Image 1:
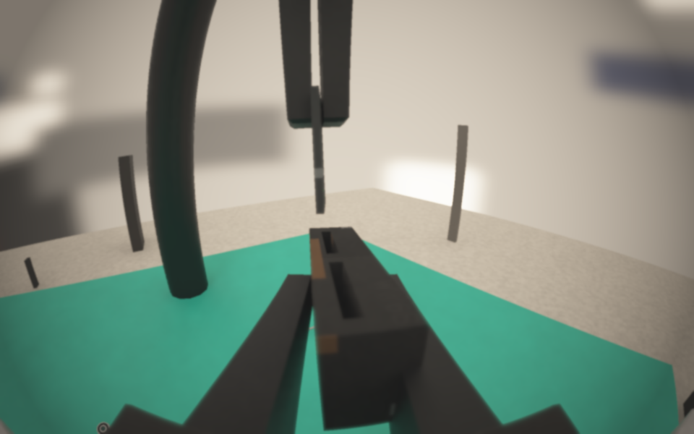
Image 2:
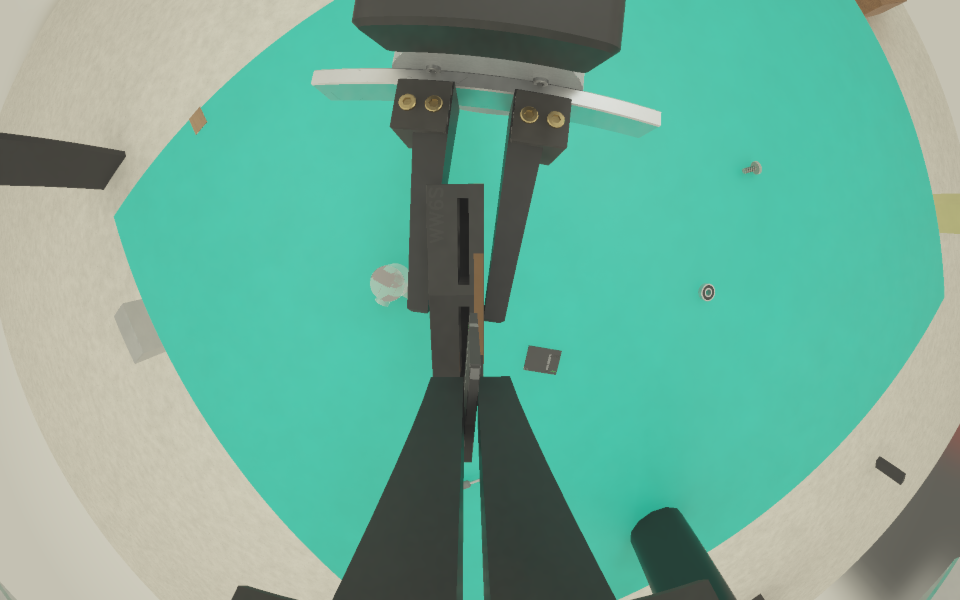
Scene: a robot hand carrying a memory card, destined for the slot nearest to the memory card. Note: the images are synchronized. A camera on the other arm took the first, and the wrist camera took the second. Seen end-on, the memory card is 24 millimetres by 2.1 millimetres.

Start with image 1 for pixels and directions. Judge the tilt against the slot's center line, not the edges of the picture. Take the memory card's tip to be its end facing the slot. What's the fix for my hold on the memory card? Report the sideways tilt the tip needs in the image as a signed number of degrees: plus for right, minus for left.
-2°
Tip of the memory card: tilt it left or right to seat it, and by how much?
Left by 2°
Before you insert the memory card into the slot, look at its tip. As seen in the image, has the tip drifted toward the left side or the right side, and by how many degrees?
The right side, 2 degrees
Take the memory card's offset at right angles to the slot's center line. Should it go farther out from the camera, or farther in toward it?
Farther out from the camera, 2.2 mm.
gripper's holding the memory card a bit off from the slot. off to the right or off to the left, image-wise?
to the left
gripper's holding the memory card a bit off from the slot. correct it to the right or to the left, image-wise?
to the right
